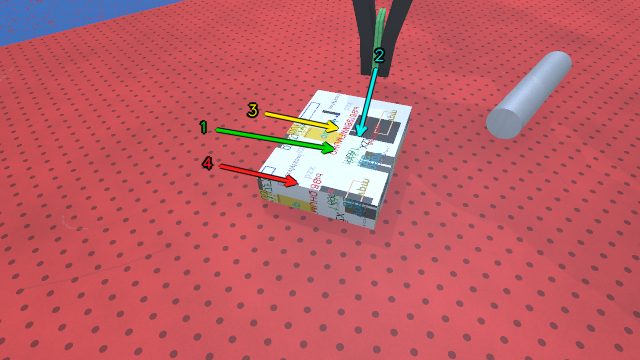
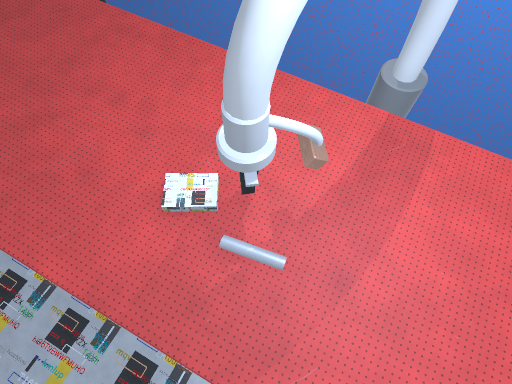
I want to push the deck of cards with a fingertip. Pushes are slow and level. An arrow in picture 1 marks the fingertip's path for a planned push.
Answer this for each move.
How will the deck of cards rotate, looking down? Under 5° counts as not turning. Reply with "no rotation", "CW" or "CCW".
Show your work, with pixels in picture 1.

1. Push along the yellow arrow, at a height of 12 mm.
Center of mass: [341, 149]
Path: [266, 113] to [335, 128]
Looking along the push, its line passes 13 mm left of the center of mass.
Pushing on the left turns it clockwise.
Answer: CW
